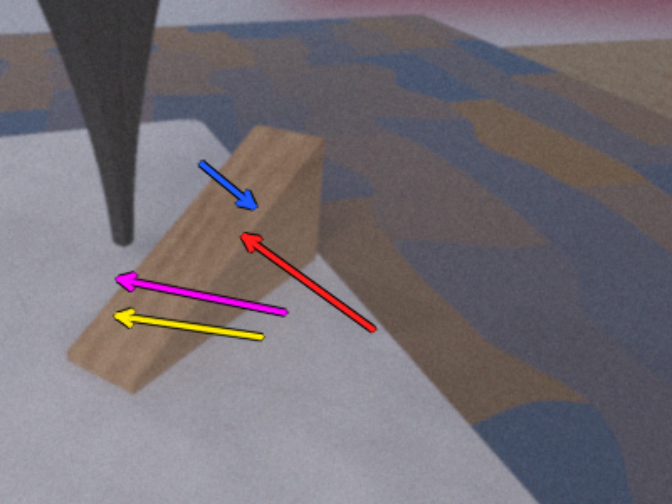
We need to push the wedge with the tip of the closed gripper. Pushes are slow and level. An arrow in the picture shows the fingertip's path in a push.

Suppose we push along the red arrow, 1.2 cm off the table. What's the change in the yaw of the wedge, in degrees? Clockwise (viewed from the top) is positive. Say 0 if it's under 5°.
-19

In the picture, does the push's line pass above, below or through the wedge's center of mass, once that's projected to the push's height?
Above it

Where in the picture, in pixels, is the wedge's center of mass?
(230, 246)

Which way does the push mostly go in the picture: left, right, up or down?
left

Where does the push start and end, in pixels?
From (372, 329) to (244, 236)
